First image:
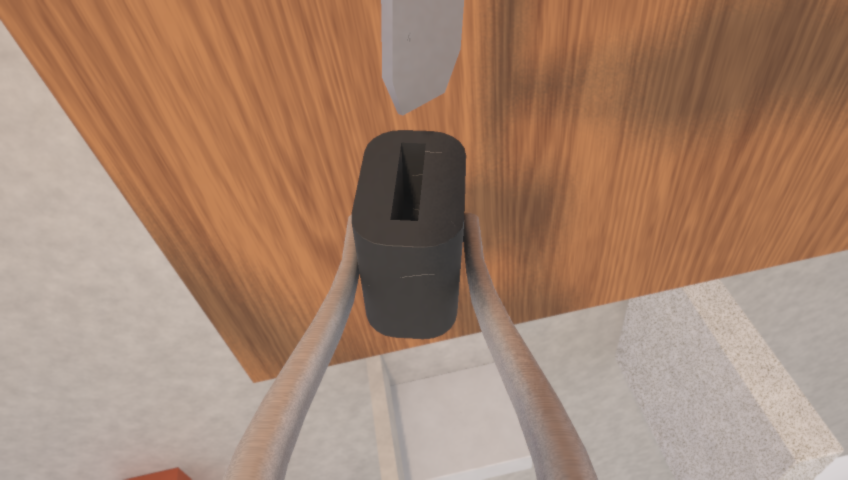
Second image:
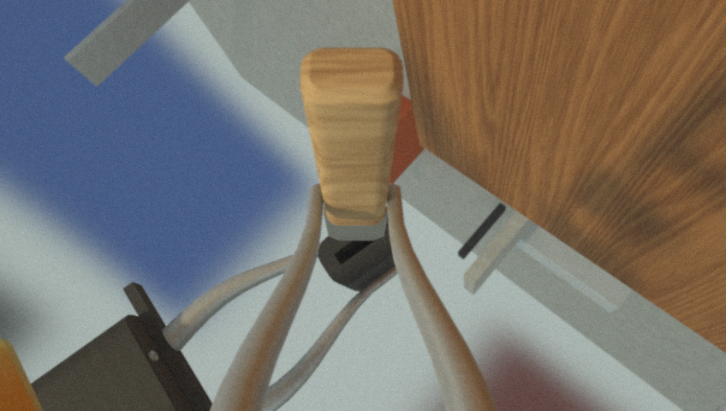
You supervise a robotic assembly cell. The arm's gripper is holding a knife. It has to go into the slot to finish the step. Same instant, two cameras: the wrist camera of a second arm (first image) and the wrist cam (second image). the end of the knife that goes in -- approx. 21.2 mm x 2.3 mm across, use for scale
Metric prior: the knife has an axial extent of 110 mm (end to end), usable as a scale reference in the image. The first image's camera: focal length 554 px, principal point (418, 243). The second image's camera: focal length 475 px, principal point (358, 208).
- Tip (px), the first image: (422, 102)
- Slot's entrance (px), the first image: (409, 179)
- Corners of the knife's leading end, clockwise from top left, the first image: (398, 113), (440, 91), (444, 92), (402, 115)
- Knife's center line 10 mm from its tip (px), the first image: (424, 51)
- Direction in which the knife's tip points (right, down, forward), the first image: [-0.03, 0.78, 0.63]
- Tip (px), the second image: (356, 239)
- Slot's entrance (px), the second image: (360, 243)
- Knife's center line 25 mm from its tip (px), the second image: (355, 219)
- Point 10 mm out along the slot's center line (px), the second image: (355, 238)
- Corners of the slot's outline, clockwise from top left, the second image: (333, 254), (379, 221), (386, 232), (340, 264)
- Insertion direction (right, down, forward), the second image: [0.18, 0.25, 0.95]
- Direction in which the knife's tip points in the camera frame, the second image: [0.00, 0.34, 0.94]
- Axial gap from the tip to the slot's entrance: 20.0 mm
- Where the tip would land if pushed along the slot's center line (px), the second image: (365, 247)
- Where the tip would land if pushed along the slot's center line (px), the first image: (422, 177)
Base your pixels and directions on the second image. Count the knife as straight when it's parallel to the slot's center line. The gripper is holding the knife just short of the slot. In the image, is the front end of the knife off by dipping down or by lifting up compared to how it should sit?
down
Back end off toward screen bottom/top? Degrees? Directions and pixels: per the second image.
Toward screen top, 5°
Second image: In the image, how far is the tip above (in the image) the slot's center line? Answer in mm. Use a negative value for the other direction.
-2.2
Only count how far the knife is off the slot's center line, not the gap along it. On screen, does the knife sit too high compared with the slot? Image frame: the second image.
No
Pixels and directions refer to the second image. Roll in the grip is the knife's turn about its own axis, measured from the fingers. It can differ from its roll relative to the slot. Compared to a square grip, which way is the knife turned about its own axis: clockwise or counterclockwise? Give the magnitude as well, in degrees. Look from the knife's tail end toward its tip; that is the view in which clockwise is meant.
0°
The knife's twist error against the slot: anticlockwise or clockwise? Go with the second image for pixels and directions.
The twist error is clockwise.
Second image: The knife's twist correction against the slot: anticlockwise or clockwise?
The twist correction is anticlockwise.
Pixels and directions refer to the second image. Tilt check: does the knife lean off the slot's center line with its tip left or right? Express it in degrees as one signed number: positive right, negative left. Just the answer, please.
-10
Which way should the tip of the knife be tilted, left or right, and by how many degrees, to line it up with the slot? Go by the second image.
Right, 10 degrees
